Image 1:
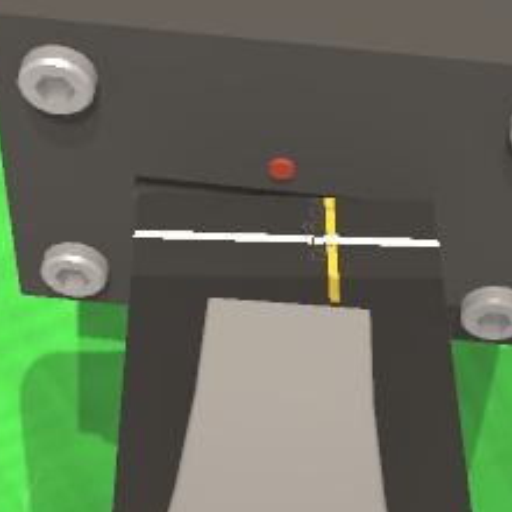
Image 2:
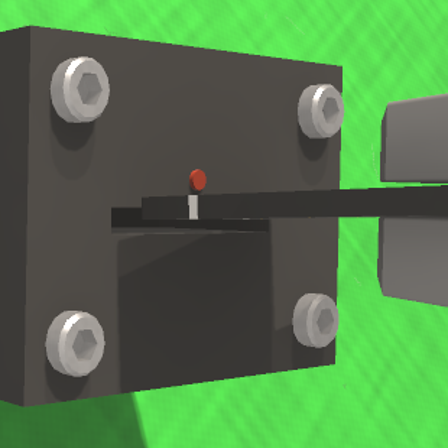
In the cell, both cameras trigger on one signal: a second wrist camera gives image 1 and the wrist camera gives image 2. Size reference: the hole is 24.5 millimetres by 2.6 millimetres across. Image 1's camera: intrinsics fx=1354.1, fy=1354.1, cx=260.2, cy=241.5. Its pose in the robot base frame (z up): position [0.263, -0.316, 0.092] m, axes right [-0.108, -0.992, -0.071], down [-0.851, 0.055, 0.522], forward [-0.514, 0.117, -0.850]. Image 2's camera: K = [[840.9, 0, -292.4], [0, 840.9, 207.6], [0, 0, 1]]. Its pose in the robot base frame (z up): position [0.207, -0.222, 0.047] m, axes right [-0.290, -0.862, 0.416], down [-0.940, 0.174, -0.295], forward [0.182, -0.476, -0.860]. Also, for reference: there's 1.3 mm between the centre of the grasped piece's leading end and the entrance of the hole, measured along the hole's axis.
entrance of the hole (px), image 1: [279, 201]
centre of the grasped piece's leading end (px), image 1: [285, 203]
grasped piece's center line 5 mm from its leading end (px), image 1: [286, 248]
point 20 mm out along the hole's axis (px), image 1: [256, 402]
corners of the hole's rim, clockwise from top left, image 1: [132, 175], [428, 205], [423, 226], [133, 196]
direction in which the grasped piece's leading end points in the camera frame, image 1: [0.00, -0.74, 0.68]
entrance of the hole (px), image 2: [194, 220]
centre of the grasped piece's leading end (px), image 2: [211, 208]
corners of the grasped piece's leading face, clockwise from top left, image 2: [140, 197], [271, 199], [272, 218], [140, 219]
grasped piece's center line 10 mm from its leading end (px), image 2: [325, 205]
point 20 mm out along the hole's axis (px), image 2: [434, 229]
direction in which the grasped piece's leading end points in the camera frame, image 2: [-0.52, 0.03, 0.86]
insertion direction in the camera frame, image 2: [-0.43, -0.02, 0.90]
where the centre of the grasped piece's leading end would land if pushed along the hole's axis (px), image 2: [198, 208]
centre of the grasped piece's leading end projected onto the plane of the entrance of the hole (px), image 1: [286, 191]
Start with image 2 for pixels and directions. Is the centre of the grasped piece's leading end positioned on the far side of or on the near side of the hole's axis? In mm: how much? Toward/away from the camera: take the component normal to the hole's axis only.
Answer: 0.5 mm to the far side
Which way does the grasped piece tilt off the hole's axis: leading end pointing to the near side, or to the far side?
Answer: near side
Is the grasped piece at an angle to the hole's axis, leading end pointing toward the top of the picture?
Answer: no
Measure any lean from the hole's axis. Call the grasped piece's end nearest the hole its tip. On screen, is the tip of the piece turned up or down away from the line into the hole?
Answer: down
